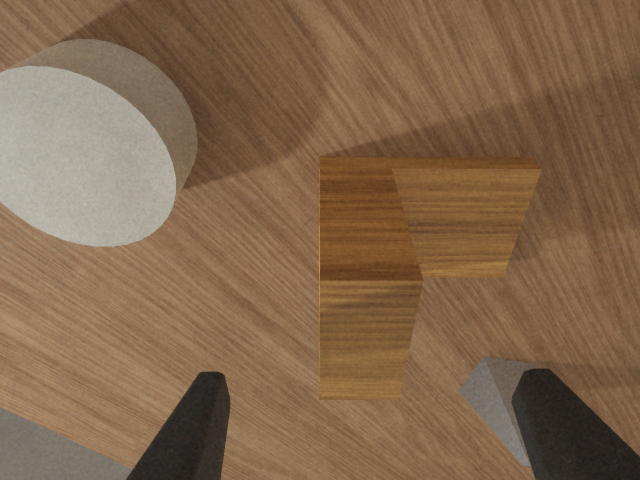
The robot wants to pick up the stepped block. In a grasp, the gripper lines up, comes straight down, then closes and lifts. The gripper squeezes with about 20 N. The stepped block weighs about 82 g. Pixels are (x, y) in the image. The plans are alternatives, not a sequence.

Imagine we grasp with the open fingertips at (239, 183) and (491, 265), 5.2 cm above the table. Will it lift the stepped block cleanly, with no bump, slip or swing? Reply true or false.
true

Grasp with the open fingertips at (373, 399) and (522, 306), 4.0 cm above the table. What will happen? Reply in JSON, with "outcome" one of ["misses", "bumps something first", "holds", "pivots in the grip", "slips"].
{"outcome": "misses"}

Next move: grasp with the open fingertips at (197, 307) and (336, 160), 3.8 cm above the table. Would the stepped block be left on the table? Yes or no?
Yes

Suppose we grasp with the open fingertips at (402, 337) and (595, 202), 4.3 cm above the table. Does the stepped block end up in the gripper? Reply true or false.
false

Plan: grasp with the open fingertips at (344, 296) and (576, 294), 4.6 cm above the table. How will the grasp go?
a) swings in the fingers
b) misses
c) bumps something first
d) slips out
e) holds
c

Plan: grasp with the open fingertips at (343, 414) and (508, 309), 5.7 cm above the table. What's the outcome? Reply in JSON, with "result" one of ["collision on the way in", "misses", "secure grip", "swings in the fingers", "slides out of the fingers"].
{"result": "slides out of the fingers"}

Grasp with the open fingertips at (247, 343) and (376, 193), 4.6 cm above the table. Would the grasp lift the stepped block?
No.

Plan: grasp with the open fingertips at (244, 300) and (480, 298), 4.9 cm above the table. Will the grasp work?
Yes

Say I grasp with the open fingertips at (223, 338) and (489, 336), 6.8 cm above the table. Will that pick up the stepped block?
Yes

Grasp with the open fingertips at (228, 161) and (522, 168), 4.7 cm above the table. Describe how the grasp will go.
The fingers miss it, and close on air.

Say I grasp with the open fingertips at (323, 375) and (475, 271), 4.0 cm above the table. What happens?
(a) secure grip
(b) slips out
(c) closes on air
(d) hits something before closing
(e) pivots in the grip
b
